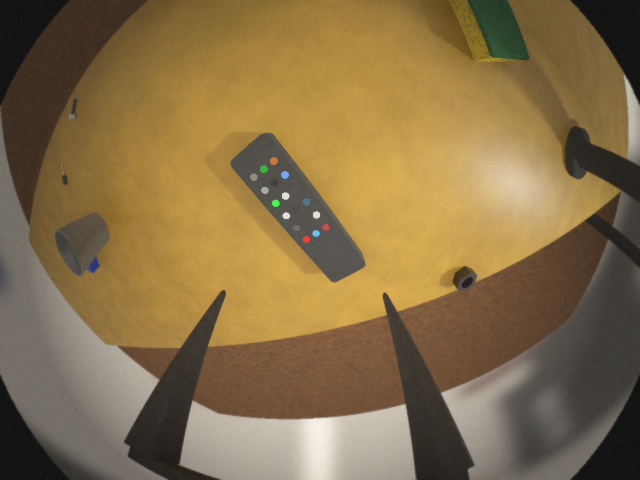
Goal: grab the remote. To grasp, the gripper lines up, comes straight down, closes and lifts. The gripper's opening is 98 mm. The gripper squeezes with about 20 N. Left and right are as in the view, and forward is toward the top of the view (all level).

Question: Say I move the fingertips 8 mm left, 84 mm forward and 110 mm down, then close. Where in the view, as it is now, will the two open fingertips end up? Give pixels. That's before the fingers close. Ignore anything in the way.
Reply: [247, 136] and [353, 134]

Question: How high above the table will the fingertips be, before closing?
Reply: 4 mm

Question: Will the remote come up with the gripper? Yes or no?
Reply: No

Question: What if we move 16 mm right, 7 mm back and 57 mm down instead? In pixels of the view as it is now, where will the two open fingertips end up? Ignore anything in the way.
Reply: [268, 251] and [383, 252]

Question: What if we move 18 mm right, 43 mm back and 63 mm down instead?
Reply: [276, 279] and [378, 279]
